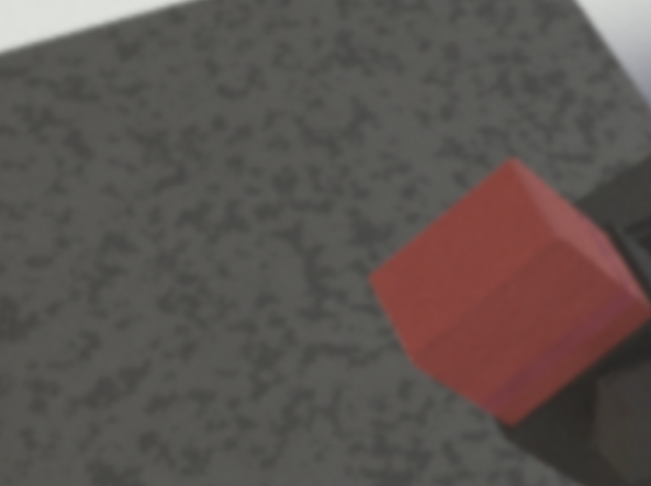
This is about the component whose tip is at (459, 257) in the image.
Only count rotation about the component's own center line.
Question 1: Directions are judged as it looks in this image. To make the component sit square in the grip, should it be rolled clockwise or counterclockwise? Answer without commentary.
Counterclockwise
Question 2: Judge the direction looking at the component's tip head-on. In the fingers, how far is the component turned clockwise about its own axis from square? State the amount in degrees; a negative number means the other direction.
+8.7
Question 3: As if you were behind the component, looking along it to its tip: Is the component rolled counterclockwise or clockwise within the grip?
Counterclockwise
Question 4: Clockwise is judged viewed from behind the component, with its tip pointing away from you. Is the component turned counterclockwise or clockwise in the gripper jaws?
Counterclockwise
